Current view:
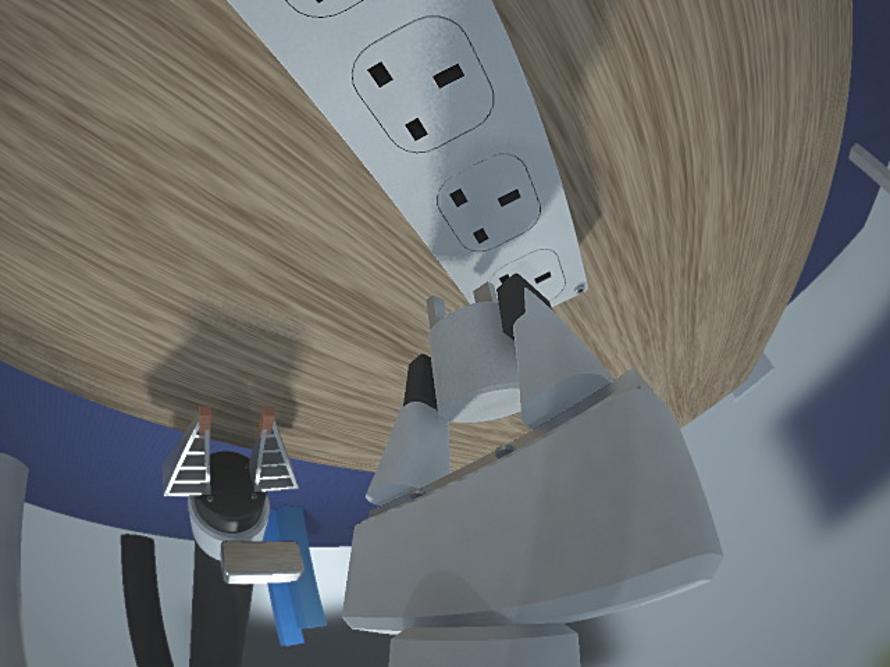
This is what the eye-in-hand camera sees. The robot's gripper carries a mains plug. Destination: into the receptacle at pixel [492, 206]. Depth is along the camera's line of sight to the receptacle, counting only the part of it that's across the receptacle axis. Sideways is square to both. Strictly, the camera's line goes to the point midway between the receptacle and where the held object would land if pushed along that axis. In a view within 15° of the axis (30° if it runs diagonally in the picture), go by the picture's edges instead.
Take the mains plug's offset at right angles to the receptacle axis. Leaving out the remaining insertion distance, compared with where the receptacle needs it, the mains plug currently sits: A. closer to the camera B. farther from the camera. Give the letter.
B

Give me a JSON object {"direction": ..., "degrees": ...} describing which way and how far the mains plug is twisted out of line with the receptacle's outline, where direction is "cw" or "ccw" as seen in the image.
{"direction": "ccw", "degrees": 21}

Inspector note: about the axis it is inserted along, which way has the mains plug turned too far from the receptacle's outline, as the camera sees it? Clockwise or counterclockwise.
counterclockwise

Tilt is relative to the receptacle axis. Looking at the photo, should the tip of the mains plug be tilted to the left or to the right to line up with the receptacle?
To the left.

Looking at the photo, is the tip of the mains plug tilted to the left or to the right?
To the right.

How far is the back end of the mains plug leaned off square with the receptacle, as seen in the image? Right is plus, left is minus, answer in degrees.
-8°

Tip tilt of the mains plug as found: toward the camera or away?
As found, the tip is tilted 5° toward the camera.

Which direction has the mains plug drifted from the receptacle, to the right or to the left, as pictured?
It has drifted to the left.

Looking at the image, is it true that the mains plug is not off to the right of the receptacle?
Yes

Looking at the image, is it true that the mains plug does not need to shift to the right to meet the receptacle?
No
